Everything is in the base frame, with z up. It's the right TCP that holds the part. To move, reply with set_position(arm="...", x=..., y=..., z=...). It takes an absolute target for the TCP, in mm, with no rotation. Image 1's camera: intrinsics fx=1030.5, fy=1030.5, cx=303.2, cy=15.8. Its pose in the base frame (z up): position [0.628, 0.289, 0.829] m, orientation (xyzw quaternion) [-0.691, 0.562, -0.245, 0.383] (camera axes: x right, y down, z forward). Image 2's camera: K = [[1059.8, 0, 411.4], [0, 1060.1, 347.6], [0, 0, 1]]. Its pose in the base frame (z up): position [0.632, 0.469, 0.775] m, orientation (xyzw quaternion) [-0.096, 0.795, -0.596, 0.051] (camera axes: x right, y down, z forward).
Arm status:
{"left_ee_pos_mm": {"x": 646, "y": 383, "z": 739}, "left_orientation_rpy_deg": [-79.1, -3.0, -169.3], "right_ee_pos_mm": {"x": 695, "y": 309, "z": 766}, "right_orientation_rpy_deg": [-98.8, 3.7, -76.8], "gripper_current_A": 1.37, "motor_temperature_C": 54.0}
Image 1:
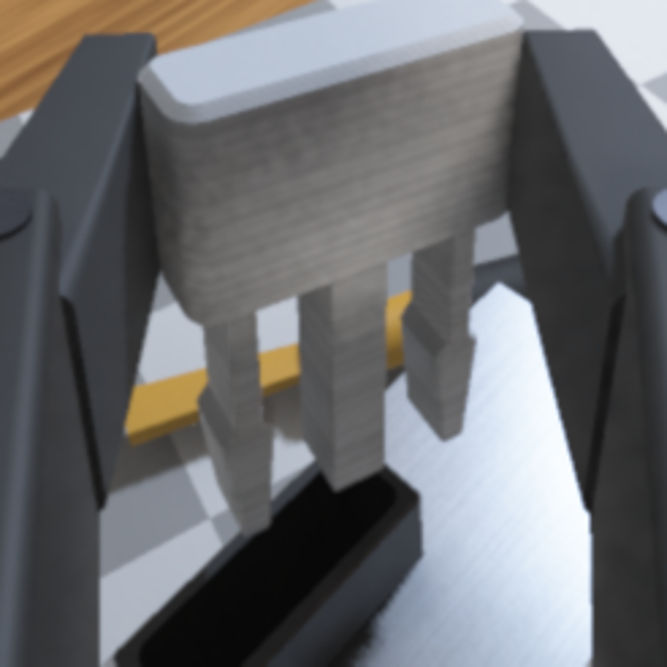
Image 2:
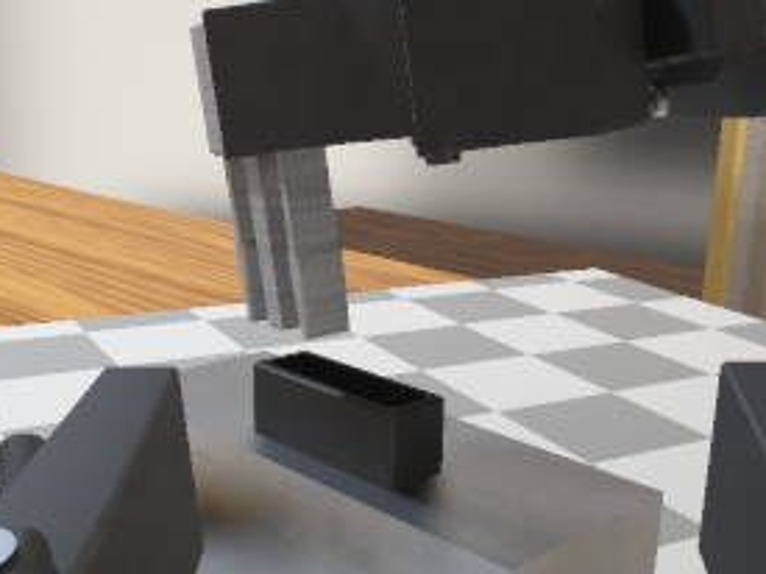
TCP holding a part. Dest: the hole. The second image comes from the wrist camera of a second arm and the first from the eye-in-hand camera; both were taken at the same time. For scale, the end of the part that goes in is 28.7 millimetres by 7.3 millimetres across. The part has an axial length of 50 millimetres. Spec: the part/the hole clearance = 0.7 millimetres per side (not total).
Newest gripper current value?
1.37 A
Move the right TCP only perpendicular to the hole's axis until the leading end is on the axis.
set_position(arm="right", x=685, y=314, z=766)
